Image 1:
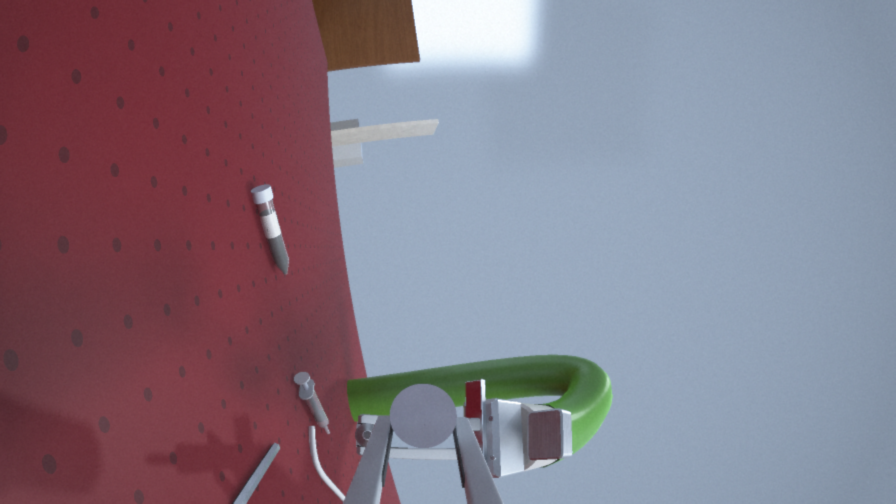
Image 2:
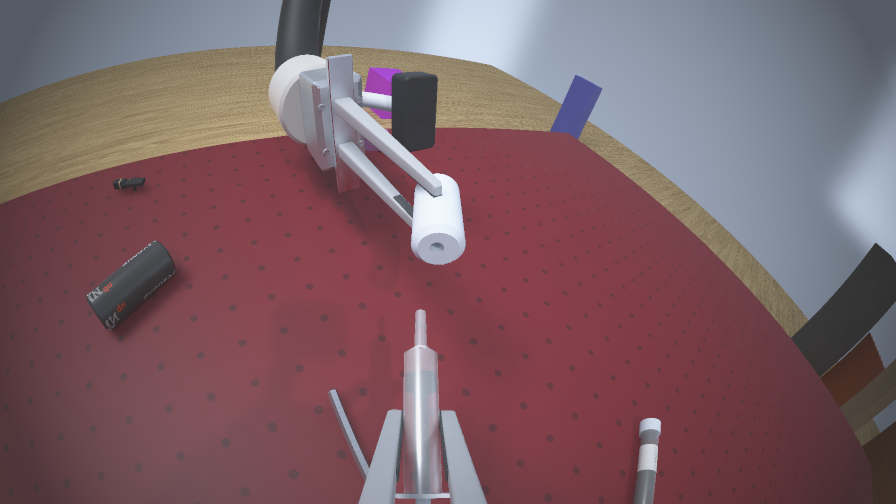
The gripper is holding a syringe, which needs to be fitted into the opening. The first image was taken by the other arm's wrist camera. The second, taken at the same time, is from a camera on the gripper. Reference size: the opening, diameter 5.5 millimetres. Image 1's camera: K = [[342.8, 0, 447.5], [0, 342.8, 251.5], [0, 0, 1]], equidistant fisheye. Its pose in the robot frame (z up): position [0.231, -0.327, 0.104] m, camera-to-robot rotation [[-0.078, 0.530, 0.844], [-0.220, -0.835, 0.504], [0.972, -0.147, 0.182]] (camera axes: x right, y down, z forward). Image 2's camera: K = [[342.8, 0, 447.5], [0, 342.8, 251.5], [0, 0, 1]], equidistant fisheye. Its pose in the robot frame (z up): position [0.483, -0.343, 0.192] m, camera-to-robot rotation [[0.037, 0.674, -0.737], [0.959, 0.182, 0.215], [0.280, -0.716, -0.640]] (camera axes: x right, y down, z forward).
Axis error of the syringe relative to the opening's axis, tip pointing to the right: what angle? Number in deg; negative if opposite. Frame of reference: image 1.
9
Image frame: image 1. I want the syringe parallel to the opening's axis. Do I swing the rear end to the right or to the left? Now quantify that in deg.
9° right
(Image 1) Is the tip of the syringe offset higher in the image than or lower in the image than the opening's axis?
lower
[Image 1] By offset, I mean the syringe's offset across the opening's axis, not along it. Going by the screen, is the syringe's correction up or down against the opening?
The correction is up on the screen.
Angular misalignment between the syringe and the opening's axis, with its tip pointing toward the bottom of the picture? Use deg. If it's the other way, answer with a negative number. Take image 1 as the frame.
1
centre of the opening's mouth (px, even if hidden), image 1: [424, 424]
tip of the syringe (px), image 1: [367, 435]
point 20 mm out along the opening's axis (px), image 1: [424, 426]
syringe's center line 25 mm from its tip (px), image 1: [367, 435]
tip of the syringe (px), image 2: [420, 312]
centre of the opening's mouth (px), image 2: [436, 247]
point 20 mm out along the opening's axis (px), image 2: [437, 286]
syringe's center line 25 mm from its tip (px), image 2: [420, 368]
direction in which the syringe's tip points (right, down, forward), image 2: [-0.04, -0.78, 0.63]
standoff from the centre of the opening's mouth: 11.1 mm
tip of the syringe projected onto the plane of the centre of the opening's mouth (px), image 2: [421, 292]
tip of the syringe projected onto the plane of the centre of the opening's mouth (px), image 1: [363, 434]
